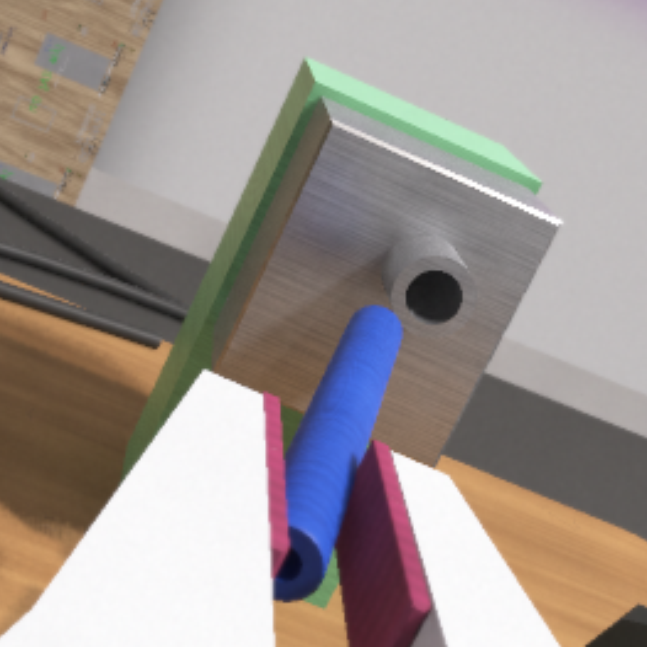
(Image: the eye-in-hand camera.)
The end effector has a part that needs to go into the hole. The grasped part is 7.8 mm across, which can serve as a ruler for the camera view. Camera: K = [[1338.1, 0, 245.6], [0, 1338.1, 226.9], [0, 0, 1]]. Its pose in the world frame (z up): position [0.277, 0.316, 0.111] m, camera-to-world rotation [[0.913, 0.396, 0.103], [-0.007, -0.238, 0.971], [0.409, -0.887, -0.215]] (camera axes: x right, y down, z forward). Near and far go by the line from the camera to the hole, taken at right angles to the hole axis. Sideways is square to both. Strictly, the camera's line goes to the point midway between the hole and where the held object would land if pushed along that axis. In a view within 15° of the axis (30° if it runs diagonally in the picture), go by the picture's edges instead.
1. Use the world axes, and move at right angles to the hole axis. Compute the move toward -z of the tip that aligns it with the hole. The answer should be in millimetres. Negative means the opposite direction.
-5.9
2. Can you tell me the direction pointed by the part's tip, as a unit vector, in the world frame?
[0.20, 0.98, 0.06]
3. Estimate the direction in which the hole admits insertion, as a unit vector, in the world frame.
[0.00, 1.00, 0.00]
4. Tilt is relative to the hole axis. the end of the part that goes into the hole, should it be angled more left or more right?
left
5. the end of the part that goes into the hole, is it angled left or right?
right
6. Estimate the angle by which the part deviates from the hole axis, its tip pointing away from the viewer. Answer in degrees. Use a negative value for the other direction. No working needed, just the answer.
6
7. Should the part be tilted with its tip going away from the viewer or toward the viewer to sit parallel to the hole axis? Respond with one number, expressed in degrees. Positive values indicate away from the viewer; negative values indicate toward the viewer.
-6
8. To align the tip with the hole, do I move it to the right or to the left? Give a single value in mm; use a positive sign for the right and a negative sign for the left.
9.7
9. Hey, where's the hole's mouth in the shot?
[434, 297]
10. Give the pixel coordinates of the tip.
[374, 332]
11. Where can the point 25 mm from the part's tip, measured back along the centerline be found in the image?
[351, 389]
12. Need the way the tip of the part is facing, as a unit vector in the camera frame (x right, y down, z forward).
[0.20, -0.21, 0.96]
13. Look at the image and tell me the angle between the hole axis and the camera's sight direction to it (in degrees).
19
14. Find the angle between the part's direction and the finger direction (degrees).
12
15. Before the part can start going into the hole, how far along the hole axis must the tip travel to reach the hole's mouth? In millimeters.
9.4 mm
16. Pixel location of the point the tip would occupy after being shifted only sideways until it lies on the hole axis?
[443, 316]
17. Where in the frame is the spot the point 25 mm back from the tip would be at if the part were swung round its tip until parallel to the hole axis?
[395, 396]
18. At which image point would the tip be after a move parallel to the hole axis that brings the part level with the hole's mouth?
[368, 312]
